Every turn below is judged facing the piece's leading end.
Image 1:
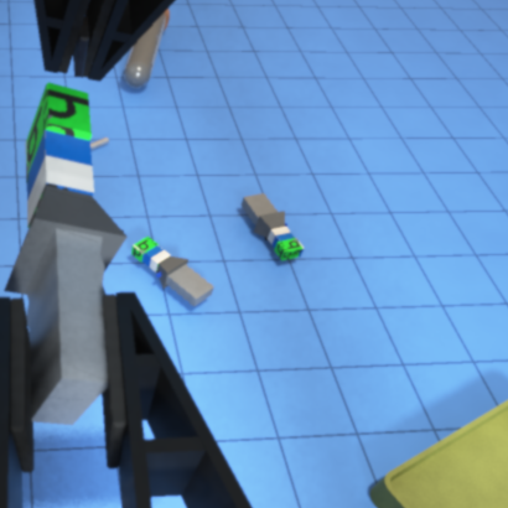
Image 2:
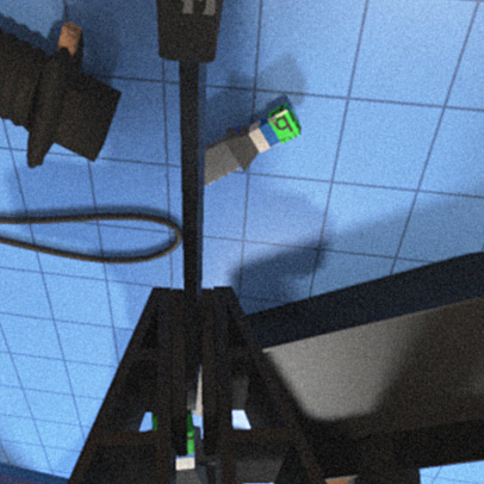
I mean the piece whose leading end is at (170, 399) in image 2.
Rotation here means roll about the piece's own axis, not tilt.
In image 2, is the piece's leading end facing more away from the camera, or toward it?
toward
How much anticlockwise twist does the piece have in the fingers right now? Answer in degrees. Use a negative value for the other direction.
20
